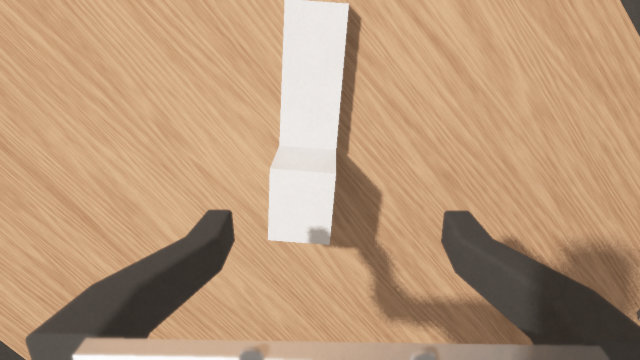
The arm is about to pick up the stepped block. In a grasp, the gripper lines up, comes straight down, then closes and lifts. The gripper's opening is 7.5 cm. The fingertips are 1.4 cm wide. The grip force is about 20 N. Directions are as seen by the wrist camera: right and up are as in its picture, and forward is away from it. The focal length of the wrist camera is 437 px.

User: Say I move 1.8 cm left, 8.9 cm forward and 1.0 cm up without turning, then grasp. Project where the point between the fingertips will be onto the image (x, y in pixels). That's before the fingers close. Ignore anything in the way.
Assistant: [299, 192]

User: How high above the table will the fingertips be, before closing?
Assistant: 2.1 cm

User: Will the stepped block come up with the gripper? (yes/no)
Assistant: yes

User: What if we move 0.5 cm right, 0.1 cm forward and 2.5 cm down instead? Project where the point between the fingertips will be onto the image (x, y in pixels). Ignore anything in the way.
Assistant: [351, 296]

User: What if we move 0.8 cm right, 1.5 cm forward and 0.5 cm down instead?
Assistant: [356, 235]

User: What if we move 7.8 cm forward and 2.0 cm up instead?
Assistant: [331, 175]

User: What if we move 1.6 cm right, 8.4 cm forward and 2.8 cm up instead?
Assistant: [360, 160]
